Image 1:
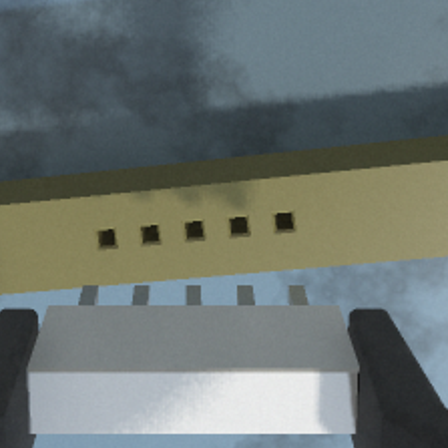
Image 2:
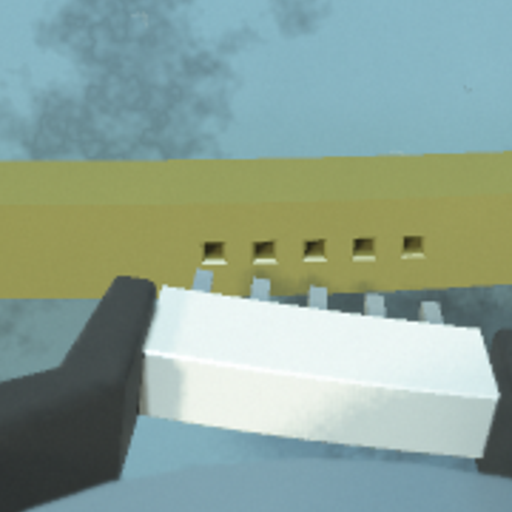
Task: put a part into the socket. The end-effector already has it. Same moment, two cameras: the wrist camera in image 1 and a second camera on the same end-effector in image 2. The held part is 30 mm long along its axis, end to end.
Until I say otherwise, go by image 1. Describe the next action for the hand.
Swing the part's tail end 7° left, pivoting on its leading end. Turn it 8° counterclockwise, as seen from its tail end. Shift the part 3.1 mm left and 2.4 mm towards the camera. Then guide it straight in.
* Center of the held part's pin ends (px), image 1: [193, 292]
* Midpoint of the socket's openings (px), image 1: [193, 230]
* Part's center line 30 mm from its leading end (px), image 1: [193, 402]
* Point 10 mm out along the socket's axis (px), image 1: [186, 250]
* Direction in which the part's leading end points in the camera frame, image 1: [0.00, -0.21, 0.98]
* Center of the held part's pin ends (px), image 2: [317, 294]
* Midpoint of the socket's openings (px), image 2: [314, 250]
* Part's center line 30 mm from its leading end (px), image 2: [317, 409]
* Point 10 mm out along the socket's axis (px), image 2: [321, 281]
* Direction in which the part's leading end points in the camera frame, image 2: [0.00, -0.21, 0.98]
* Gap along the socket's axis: 19.5 mm
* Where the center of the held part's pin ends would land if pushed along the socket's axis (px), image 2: [304, 232]
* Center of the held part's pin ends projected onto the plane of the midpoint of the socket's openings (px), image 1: [206, 248]
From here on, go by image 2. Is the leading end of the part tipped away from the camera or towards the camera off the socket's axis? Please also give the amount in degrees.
Away, 5°
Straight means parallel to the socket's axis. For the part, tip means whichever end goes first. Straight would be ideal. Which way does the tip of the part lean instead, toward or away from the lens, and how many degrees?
Away from the lens, 5°
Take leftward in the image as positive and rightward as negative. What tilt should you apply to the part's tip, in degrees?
5°
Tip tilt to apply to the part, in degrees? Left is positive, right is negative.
+5°
